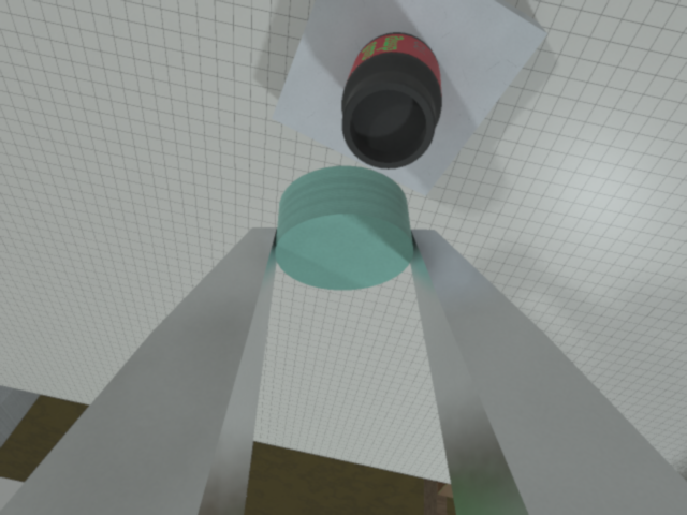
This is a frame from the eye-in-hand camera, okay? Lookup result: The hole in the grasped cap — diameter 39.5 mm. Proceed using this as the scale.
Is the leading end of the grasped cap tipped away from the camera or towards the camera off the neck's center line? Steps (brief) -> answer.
Leading end at (343,211)
10 mm back along its center line: (343,235)
If it were straight, that would be at (338,229)
The difference has a component of 5.9 px away from the camera
At about 2.43 px/mm, that's 5.9 / 2.43 = 2.4 mm
Its back end leans asin(2.4 / 10) = 14° that way, so its leading end points towards the camera
Answer: towards
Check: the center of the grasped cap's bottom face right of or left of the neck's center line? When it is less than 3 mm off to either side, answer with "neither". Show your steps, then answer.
Leading end at (343,211), neck at (387,128)
Gap along the axis ≈ 52.2 mm
Pushed straight on, it lands at (360,140)
Its miss has a component of 23.8 px left
Scale that way ≈ 2.38 px/mm
Offset = 23.8 / 2.38 = 10.0 mm
Answer: left
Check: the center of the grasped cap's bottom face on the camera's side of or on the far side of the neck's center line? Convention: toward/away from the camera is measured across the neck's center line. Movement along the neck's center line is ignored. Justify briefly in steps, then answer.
Leading end at (343,211), neck at (387,128)
Gap along the axis ≈ 52.2 mm
Pushed straight on, it lands at (360,140)
Its miss has a component of 17.3 px away from the camera
Scale that way ≈ 2.24 px/mm
Offset = 17.3 / 2.24 = 7.7 mm
Answer: far side
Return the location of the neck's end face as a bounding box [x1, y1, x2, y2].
[343, 83, 433, 168]
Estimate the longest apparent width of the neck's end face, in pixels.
90 px
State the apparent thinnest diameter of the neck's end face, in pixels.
85 px
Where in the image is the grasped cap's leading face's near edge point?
(354,165)
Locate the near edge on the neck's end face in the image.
(397,83)
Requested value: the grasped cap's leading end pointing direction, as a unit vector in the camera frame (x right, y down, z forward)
[-0.02, -0.84, 0.55]
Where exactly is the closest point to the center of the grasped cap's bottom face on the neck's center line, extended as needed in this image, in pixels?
(377,198)
